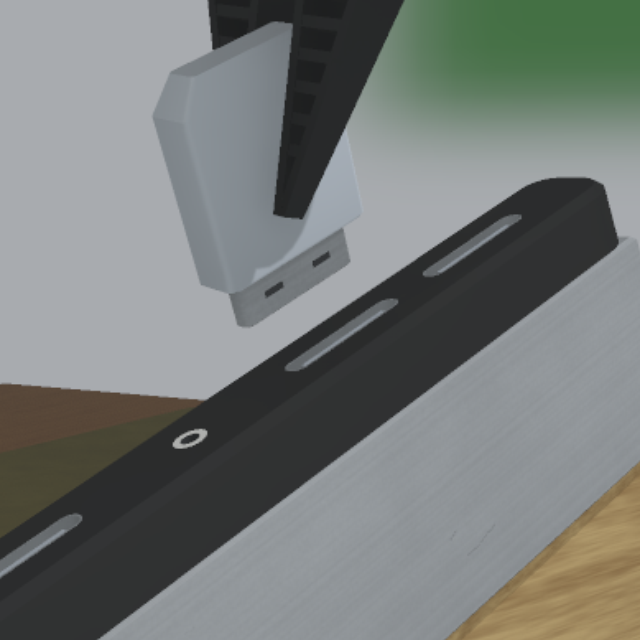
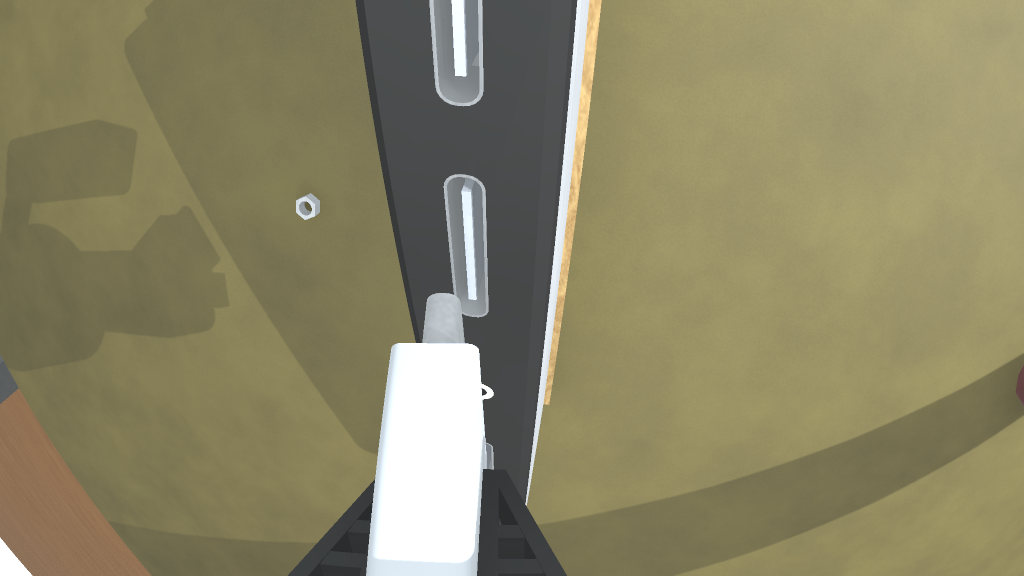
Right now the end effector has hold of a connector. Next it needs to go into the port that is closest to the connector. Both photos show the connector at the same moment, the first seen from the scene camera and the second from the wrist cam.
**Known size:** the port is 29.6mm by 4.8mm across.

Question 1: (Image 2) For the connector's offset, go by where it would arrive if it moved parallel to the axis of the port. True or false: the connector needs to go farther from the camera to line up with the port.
False

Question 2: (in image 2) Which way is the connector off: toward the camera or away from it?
Away from the camera, 7.2 mm.

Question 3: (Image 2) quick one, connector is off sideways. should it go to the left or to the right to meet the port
to the left

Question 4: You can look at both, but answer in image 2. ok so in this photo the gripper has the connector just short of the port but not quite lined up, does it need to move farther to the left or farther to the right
farther to the left

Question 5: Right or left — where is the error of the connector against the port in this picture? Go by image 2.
Right

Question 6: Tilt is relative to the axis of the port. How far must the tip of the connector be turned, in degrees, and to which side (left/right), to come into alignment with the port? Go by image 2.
10 degrees, right

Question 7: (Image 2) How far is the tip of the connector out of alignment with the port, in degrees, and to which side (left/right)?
10 degrees, left

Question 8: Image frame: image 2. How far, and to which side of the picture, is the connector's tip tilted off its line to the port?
10° to the left
